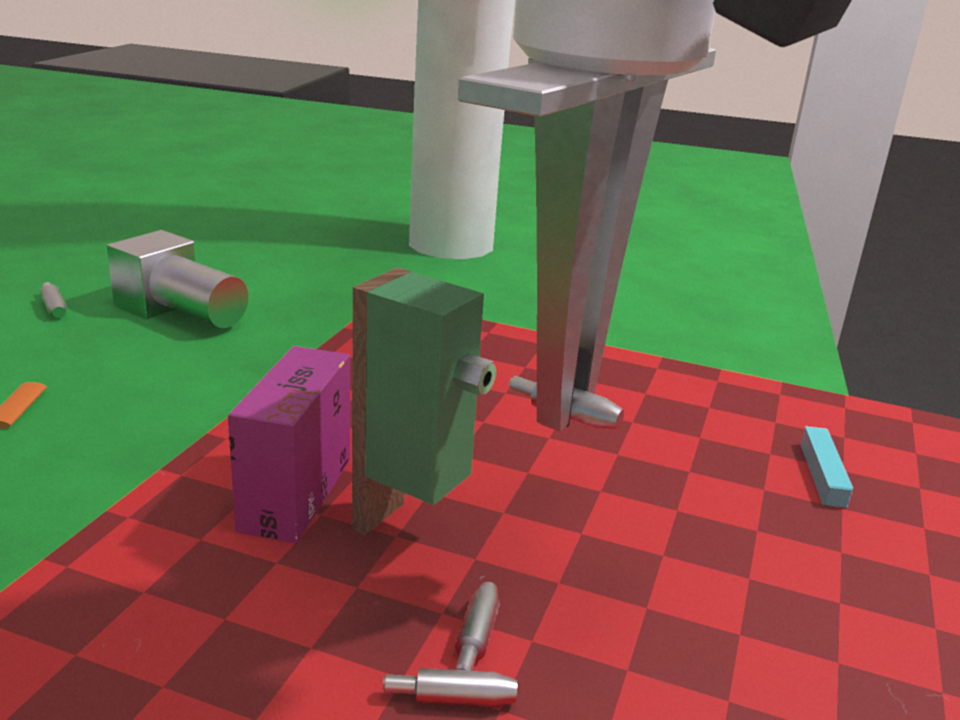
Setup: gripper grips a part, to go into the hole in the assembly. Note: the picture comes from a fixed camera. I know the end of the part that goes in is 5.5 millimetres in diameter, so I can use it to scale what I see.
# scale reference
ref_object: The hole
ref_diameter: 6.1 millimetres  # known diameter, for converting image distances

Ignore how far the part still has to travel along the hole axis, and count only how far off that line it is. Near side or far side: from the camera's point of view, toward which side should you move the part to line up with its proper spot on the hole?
Near side
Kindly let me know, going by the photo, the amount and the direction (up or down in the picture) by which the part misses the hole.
Up, 1.6 mm
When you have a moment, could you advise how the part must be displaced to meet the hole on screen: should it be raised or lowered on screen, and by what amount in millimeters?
Lowered, 1.6 mm
